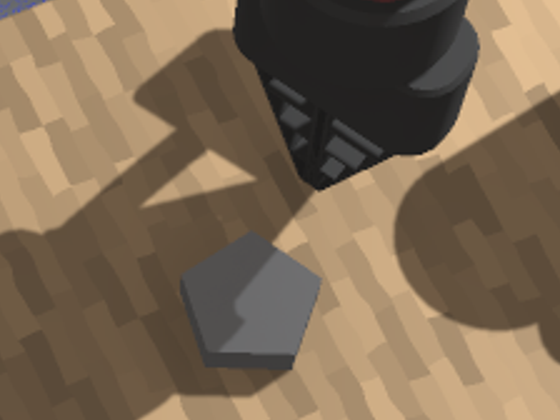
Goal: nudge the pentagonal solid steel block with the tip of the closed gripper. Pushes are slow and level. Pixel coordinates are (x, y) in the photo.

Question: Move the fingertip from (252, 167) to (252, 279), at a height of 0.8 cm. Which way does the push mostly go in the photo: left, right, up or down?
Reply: down

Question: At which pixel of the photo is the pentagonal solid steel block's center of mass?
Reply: (250, 305)

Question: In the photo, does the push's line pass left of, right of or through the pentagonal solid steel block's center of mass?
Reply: Through it

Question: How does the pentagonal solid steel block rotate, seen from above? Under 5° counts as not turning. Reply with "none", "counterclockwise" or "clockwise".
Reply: none
